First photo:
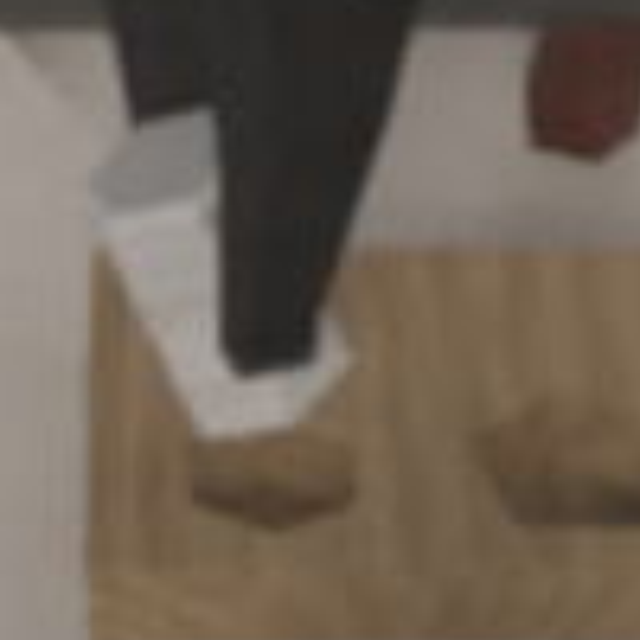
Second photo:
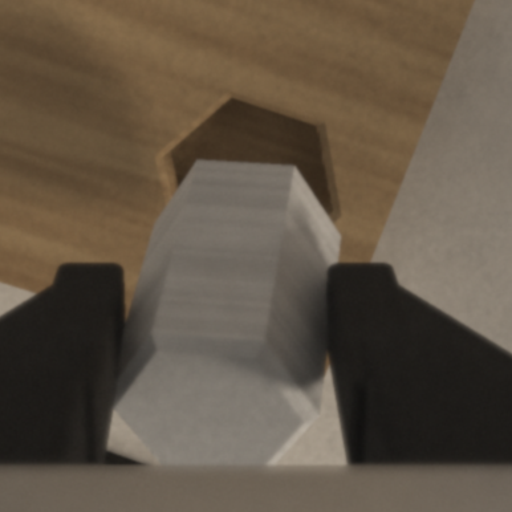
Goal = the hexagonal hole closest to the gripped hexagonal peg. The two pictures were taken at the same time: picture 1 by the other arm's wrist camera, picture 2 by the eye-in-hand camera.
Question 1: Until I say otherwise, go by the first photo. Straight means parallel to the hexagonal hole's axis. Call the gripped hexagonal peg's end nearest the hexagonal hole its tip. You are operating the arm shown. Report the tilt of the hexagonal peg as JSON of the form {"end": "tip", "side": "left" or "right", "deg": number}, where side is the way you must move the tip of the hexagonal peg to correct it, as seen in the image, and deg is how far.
{"end": "tip", "side": "left", "deg": 21}
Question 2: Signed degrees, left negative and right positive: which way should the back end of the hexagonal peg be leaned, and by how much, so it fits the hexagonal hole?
+21°
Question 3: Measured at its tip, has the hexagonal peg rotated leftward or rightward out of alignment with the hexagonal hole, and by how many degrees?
Rightward, 21°
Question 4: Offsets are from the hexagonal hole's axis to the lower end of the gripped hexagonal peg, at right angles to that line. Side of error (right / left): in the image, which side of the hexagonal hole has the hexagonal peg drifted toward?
Left
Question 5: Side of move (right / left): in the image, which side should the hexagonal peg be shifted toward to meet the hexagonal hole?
Right
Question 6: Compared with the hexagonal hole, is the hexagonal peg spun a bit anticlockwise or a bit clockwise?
anticlockwise
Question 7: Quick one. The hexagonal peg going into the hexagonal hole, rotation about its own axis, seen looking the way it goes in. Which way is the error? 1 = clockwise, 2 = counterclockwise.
2
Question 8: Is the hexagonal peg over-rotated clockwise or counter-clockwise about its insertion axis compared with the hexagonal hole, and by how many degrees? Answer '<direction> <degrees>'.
counter-clockwise 19
